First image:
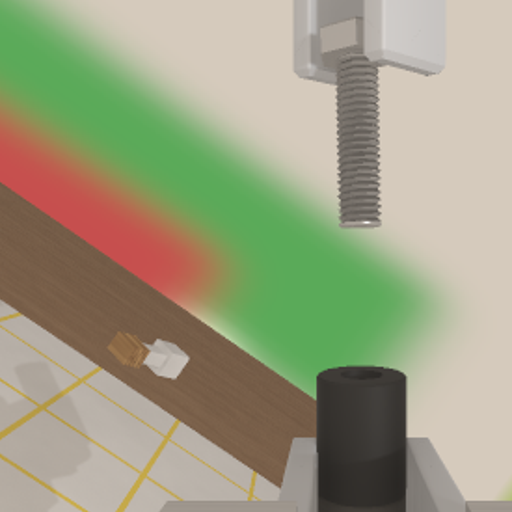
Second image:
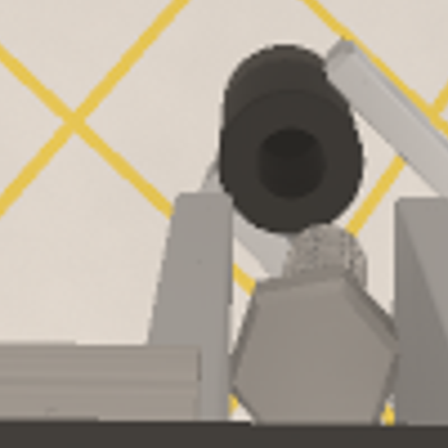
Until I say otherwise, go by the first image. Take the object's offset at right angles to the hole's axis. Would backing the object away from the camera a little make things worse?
No

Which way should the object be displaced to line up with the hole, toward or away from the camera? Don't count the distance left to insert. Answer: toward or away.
away

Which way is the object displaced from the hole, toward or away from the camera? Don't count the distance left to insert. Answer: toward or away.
toward

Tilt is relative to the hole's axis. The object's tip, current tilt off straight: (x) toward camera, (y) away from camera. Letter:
x

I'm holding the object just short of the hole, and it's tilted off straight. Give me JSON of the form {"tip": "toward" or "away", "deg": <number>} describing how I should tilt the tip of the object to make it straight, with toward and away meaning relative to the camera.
{"tip": "away", "deg": 5.3}

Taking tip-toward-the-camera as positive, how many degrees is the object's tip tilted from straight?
5.3 degrees
